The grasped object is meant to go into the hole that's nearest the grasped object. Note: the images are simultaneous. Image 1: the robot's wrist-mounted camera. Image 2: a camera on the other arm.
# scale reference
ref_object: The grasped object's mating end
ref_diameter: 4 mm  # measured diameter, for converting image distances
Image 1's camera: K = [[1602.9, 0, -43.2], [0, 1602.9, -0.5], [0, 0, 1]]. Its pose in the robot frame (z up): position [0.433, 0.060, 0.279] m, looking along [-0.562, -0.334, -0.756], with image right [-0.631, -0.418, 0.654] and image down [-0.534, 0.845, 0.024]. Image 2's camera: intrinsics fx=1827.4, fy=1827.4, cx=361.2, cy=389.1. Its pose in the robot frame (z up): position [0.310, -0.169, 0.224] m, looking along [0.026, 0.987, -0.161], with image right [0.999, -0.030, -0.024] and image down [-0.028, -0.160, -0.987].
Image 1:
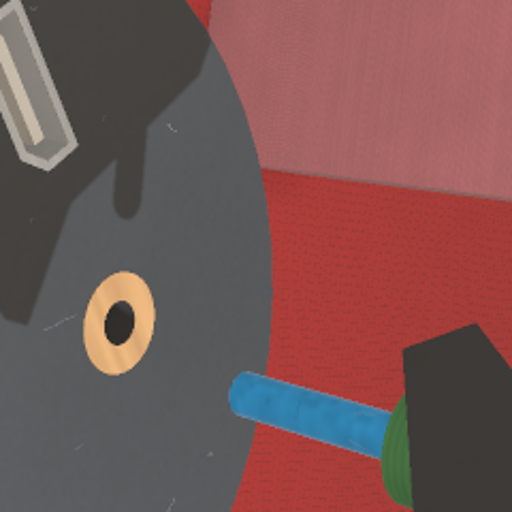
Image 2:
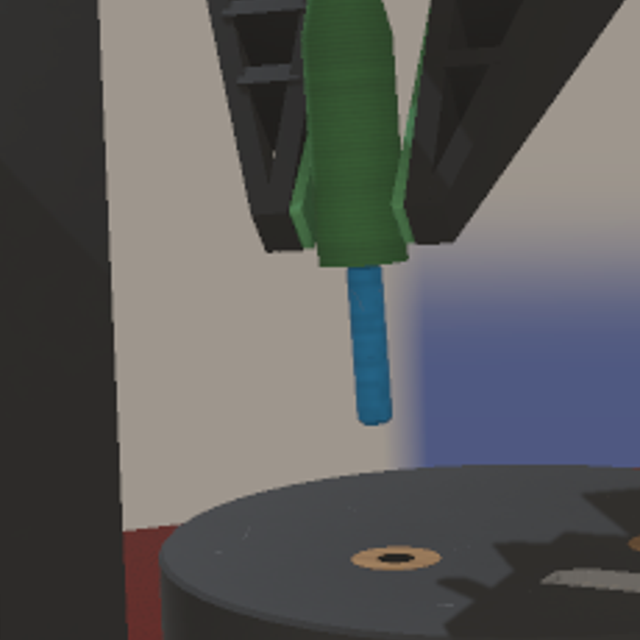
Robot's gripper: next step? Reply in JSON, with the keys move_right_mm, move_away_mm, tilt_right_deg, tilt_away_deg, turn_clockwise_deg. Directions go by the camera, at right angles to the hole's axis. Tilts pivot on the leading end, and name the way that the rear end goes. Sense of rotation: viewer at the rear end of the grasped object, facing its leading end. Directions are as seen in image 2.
{"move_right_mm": 1.9, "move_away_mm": -3.0, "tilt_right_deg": 3, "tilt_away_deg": -1, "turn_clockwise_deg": 0}
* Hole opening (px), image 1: [119, 323]
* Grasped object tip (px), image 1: [237, 391]
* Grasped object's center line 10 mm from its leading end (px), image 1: [332, 419]
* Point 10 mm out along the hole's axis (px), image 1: [198, 342]
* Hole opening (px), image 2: [396, 558]
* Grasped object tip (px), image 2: [375, 423]
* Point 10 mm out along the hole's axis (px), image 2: [394, 470]
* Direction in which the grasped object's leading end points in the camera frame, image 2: [0.07, 0.99, 0.15]
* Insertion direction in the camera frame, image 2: [0.02, 0.99, 0.16]
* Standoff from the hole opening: 15 mm
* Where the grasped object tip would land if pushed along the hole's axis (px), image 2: [378, 552]
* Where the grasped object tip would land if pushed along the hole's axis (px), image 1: [118, 360]
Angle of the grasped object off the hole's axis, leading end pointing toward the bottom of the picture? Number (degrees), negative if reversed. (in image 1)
-1
